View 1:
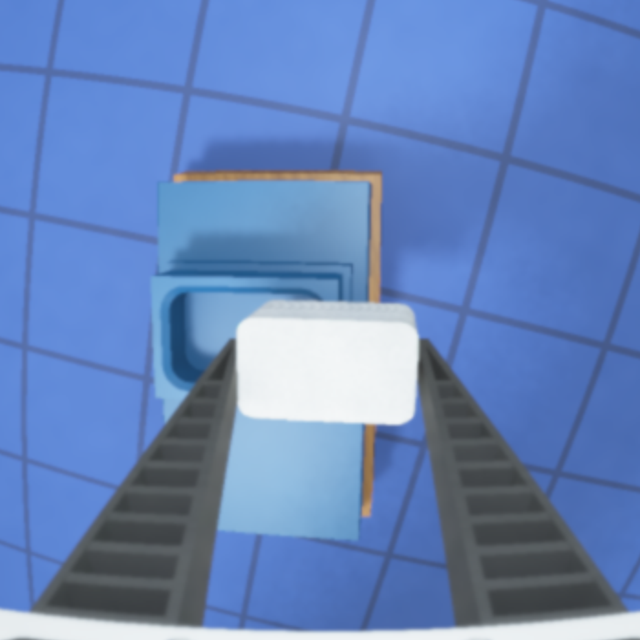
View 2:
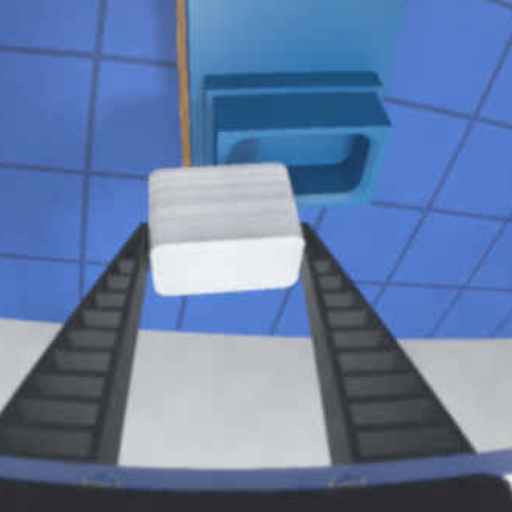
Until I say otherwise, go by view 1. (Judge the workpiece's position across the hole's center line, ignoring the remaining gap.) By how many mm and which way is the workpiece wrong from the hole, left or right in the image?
24.4 mm right
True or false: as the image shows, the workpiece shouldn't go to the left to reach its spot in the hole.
False
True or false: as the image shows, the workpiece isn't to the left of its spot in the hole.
True
